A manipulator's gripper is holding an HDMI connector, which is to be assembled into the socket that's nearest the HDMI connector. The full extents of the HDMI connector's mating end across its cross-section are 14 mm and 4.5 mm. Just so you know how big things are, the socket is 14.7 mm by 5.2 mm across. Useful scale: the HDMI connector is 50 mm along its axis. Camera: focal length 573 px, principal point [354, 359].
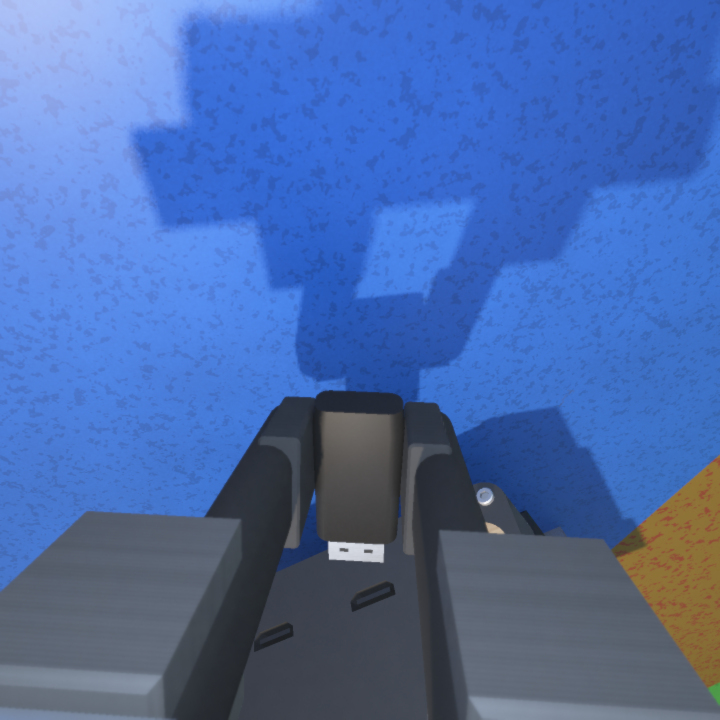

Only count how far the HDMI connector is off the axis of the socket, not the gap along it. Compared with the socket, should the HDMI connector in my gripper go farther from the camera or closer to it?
It should go farther from the camera.
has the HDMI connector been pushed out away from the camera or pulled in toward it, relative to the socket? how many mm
pulled in toward the camera, 5.9 mm
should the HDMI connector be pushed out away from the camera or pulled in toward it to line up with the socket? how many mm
pushed out away from the camera, 5.9 mm
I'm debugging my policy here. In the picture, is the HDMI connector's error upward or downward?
Upward
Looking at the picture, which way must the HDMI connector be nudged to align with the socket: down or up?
Down
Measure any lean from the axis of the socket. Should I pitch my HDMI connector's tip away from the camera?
No.
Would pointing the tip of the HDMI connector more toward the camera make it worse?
No
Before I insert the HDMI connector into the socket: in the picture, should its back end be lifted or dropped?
Dropped
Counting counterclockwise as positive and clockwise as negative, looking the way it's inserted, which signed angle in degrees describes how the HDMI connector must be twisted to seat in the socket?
10°
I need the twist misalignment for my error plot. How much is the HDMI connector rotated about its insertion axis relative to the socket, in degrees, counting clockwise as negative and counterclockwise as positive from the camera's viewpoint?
-10°
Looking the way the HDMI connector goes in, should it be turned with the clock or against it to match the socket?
Against it
